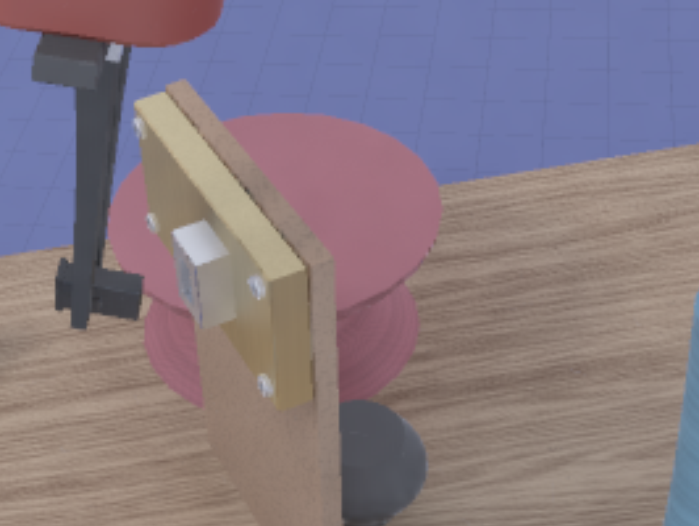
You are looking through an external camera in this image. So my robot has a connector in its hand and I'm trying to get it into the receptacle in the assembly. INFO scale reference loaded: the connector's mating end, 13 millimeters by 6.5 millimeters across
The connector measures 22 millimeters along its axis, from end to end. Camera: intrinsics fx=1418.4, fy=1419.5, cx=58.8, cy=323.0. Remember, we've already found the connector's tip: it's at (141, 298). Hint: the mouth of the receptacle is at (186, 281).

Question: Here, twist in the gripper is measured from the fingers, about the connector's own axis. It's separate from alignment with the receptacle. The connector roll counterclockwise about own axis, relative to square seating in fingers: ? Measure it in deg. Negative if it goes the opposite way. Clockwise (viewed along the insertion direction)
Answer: -15
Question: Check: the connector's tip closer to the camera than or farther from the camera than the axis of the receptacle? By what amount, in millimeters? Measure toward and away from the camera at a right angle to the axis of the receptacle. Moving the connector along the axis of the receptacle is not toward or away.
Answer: Unclear from this view: somewhere between 8.0 mm closer and 5.0 mm farther. A closer look or another angle would help.
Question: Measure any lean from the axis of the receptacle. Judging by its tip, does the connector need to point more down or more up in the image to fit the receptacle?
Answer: up
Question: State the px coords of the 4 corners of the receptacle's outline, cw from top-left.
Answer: (178, 253), (189, 269), (194, 308), (183, 292)
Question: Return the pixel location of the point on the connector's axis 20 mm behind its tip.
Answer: (66, 285)
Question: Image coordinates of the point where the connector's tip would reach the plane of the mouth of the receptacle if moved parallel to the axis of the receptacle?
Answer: (186, 282)
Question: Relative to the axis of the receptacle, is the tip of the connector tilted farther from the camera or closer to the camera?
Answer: closer
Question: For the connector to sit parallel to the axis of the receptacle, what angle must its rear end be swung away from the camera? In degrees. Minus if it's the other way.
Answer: -16
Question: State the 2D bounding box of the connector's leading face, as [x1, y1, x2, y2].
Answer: [137, 273, 144, 322]
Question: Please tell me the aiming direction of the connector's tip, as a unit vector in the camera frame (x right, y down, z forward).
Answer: [0.98, 0.17, -0.11]
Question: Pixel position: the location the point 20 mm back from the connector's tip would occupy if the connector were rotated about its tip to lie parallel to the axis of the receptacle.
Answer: (70, 323)
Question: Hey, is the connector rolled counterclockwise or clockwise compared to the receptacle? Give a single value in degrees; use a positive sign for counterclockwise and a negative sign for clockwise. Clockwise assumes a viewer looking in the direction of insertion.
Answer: -15
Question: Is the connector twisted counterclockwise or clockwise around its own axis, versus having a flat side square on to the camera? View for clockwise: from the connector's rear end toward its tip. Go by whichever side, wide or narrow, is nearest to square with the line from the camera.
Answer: counterclockwise
